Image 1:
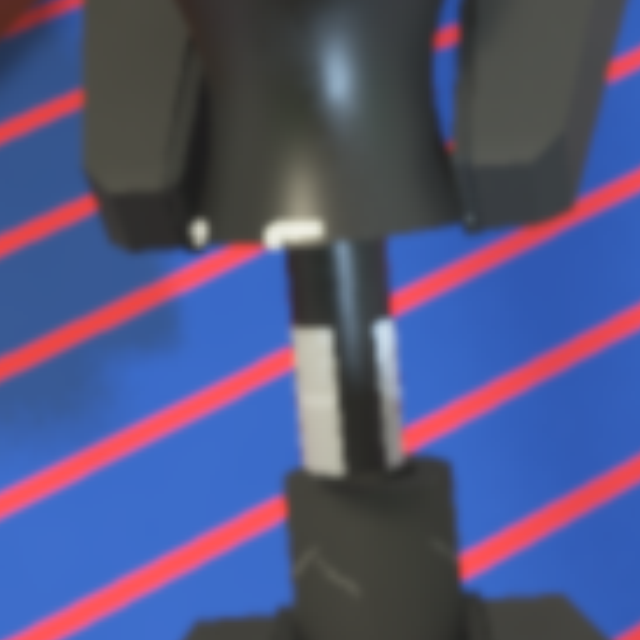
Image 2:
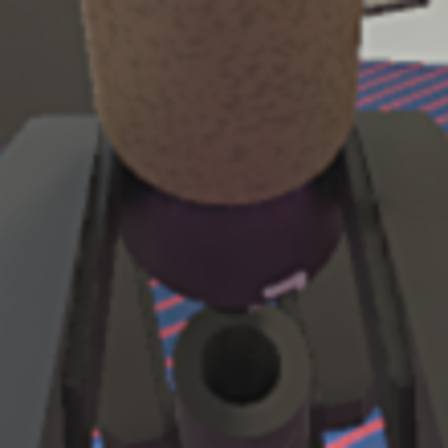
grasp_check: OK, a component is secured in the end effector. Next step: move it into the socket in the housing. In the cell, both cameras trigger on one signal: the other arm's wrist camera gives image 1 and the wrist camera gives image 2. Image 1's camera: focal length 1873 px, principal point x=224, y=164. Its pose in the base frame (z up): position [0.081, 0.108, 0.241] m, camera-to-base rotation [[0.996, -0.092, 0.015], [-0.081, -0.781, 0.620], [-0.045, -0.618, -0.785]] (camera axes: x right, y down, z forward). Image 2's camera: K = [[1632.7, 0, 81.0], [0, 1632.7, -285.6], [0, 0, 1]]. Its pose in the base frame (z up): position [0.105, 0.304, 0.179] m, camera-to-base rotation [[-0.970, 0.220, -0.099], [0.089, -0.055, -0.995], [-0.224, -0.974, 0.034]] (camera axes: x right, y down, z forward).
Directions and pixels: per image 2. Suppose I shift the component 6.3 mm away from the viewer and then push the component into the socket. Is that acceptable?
Not yet. That move goes the wrong way. Shift the component 6.3 mm toward the viewer. Then slide it straight in.
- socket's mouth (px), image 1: x=367, y=472
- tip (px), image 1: x=354, y=462
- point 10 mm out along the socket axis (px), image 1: x=354, y=323
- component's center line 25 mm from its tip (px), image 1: x=319, y=67
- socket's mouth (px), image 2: x=240, y=364
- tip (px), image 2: x=232, y=279
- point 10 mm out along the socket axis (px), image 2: x=238, y=312
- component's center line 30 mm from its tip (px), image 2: x=225, y=90
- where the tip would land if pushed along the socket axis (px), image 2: x=233, y=290
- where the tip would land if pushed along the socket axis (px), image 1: x=357, y=495
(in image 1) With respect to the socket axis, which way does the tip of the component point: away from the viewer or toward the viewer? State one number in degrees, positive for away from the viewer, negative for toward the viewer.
0
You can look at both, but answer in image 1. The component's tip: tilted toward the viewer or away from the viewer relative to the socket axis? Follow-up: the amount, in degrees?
0°
